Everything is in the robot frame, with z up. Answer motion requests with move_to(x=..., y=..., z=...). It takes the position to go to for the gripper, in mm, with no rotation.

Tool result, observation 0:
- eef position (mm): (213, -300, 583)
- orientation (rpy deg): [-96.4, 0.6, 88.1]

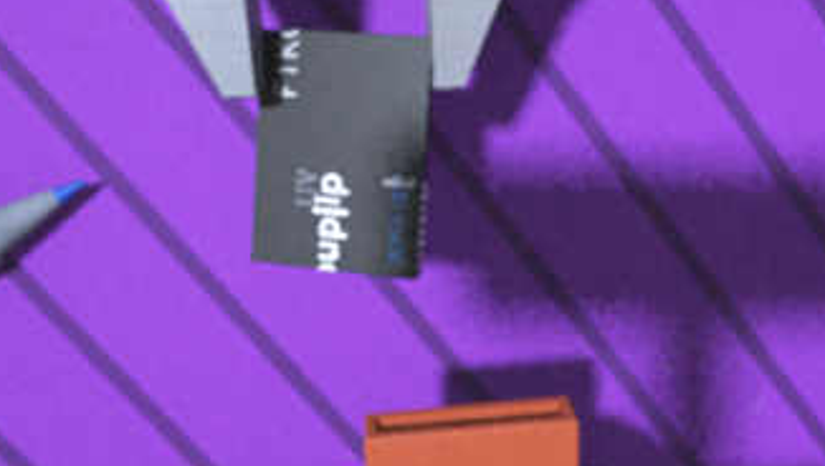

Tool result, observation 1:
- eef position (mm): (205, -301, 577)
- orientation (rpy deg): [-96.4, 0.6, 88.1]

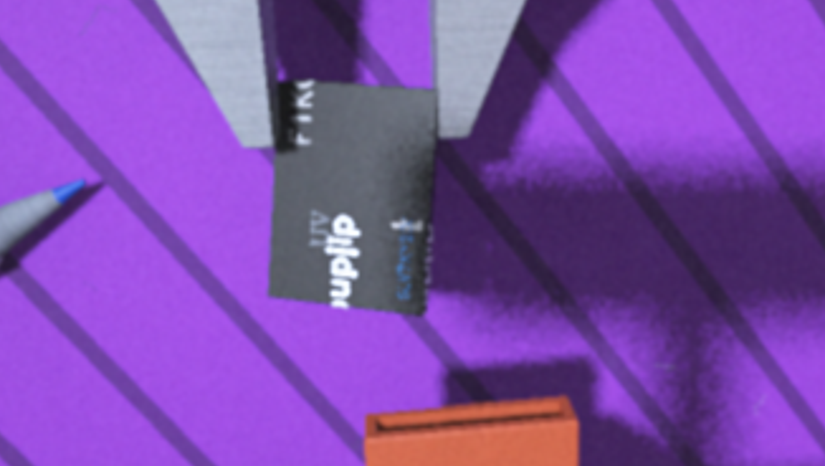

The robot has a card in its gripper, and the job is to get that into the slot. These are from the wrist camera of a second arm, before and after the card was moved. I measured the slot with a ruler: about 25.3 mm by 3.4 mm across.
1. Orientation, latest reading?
[-96.4, 0.6, 88.1]
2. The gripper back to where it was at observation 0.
move_to(x=213, y=-300, z=583)
